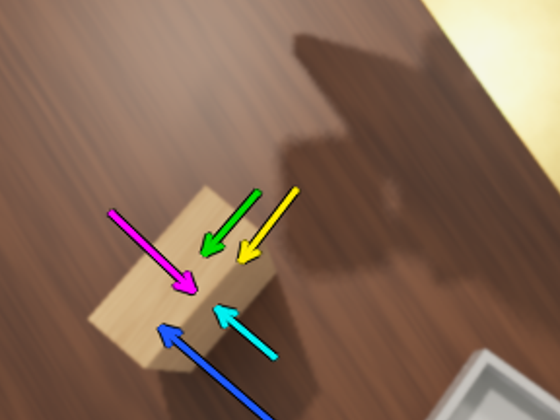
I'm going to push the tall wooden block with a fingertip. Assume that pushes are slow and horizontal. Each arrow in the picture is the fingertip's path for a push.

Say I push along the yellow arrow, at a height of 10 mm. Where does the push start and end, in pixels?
From (295, 190) to (241, 260)

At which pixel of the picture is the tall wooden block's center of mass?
(197, 291)

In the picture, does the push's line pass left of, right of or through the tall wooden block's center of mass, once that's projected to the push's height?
Through it

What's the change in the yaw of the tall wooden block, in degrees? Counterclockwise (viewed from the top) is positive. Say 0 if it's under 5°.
0
